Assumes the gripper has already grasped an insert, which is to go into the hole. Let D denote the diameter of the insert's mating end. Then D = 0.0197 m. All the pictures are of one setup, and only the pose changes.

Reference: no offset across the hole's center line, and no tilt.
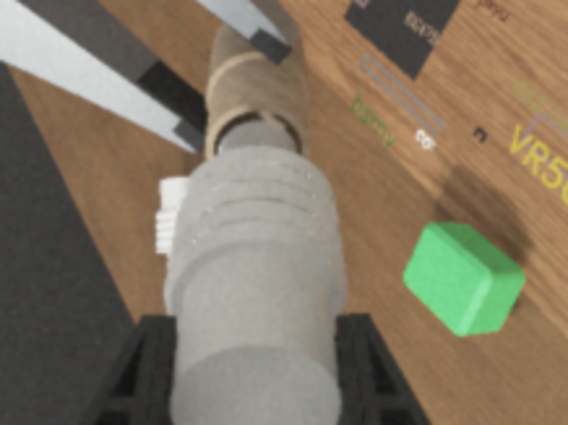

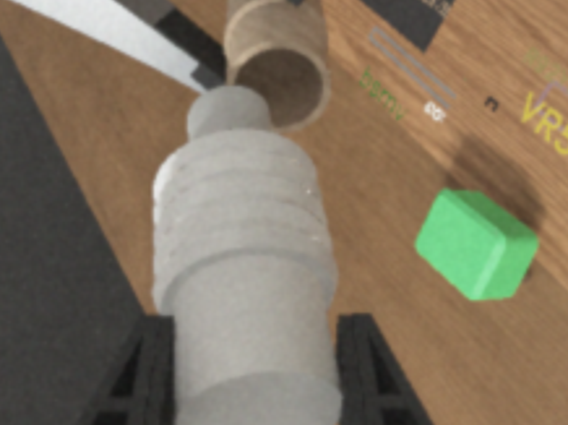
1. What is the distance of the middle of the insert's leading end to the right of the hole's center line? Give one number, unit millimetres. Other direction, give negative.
-12.1
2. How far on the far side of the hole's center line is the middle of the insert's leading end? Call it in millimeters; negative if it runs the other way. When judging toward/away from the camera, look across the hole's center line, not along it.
3.1
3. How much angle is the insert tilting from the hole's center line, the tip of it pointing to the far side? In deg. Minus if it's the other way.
-11
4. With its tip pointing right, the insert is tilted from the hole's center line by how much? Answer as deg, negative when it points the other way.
-6
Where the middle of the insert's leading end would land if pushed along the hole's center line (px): [230, 98]

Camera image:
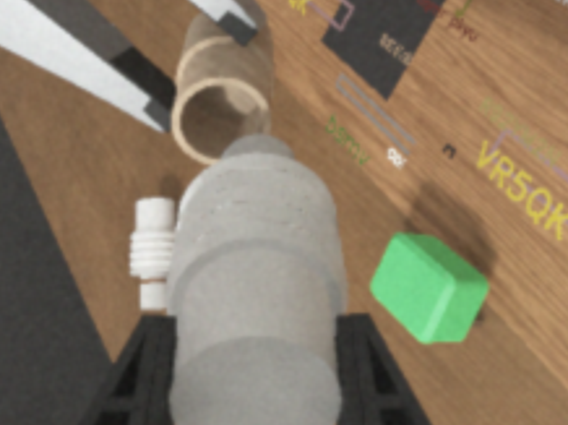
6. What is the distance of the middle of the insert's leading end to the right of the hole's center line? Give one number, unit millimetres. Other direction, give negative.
10.1
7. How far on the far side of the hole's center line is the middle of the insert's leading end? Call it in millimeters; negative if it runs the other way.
5.3
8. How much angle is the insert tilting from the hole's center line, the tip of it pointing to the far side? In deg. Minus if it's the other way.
0
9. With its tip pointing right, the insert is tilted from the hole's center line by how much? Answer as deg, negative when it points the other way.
0
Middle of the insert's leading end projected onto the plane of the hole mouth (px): [258, 142]

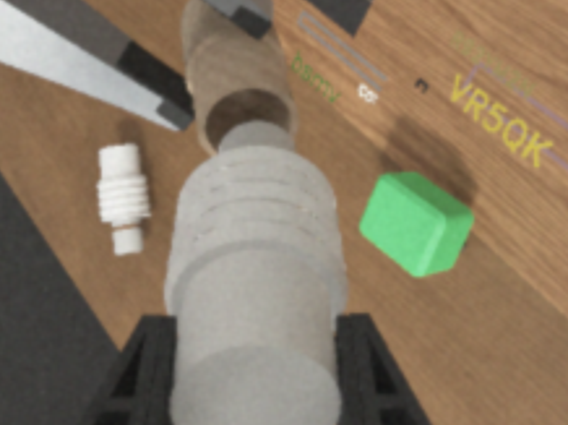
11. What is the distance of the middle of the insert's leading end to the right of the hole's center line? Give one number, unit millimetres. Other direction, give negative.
0.8
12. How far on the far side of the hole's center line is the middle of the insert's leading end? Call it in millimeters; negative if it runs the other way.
2.9
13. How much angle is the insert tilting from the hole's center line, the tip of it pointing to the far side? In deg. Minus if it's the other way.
5
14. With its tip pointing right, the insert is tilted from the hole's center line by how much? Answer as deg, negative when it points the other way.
7
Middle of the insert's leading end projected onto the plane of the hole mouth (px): [253, 133]
